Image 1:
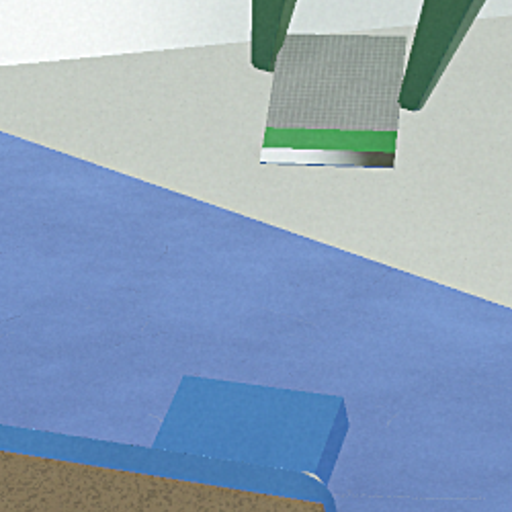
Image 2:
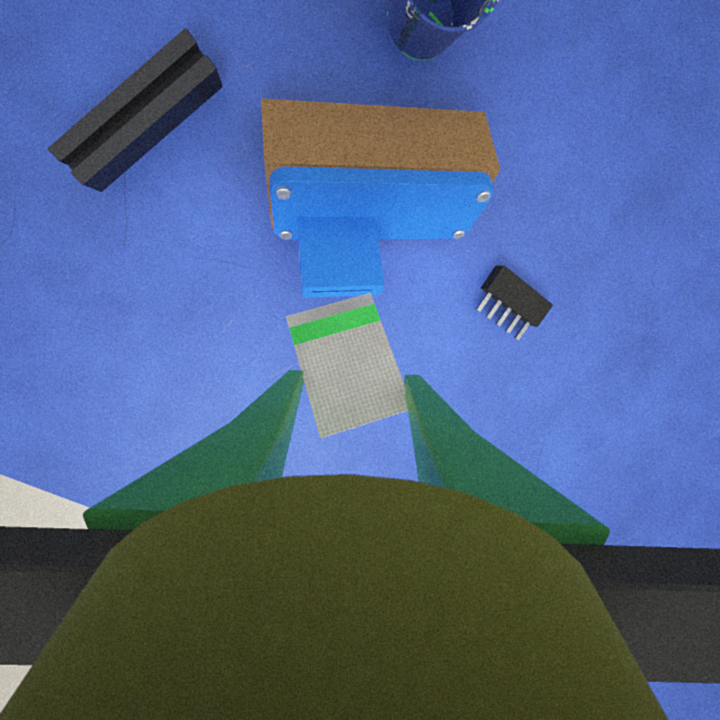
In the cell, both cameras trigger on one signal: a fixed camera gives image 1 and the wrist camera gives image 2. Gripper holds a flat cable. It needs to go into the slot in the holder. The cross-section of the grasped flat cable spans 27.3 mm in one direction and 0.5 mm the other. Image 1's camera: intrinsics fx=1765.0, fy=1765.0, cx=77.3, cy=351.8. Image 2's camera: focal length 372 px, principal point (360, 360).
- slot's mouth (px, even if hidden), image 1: (265, 400)
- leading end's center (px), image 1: (326, 165)
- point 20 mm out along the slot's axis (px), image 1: (293, 332)
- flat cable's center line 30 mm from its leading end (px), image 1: (339, 63)
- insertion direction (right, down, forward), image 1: [-0.37, 0.74, -0.57]
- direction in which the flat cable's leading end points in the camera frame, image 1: [-0.18, 0.79, -0.58]
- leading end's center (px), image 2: (328, 304)
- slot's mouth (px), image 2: (343, 291)
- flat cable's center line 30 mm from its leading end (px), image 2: (357, 394)
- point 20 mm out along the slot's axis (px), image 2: (347, 332)
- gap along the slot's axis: 27.6 mm
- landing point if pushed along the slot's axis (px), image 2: (321, 228)
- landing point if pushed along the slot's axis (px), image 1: (285, 260)
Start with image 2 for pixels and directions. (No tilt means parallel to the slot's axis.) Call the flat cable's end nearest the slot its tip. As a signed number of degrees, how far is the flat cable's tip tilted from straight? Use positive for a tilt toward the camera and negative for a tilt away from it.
-3°
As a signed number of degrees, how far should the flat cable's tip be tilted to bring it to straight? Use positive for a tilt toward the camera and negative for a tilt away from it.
+3°
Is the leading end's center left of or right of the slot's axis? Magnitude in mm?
left, 5.8 mm
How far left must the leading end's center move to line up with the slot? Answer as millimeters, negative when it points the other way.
-5.8
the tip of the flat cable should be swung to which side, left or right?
right
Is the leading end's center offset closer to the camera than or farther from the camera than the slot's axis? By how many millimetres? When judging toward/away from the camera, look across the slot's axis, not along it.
closer, 46.2 mm
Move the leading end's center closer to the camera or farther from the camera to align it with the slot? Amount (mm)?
farther, 46.2 mm
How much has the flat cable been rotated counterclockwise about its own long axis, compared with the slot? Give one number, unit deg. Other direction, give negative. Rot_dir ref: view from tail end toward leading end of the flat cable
+8
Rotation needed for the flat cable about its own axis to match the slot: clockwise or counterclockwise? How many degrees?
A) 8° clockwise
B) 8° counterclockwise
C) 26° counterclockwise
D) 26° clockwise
A
